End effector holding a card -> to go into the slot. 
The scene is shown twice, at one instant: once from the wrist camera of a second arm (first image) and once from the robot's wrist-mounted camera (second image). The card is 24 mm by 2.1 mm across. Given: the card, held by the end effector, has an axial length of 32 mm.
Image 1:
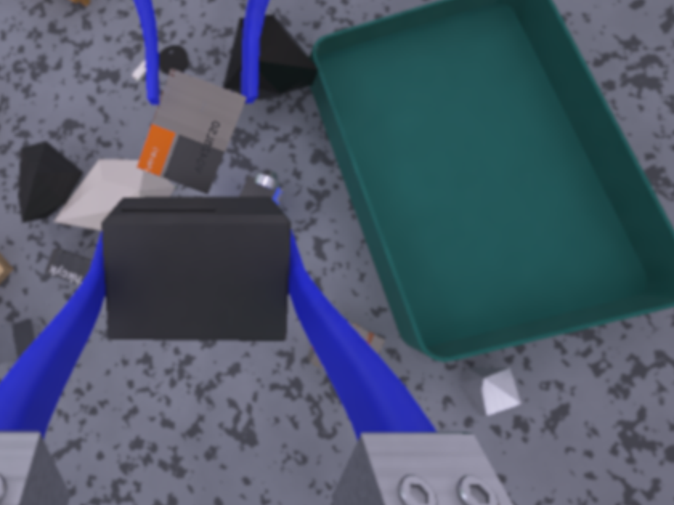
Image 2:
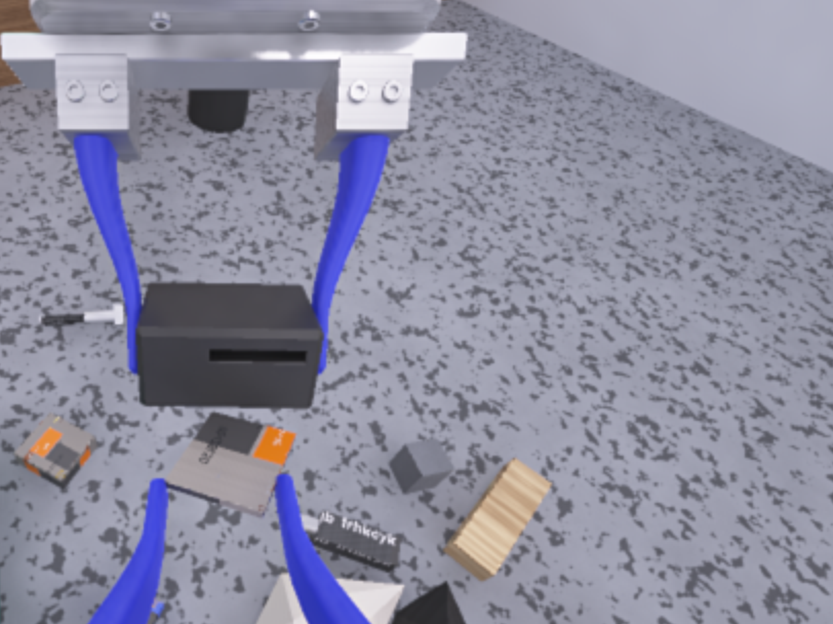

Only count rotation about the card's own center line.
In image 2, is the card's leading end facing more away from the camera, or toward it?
Away
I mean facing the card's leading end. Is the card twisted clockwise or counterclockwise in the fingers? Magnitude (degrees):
6.3° counterclockwise
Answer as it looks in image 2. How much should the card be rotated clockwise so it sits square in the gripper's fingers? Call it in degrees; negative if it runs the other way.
-6.3
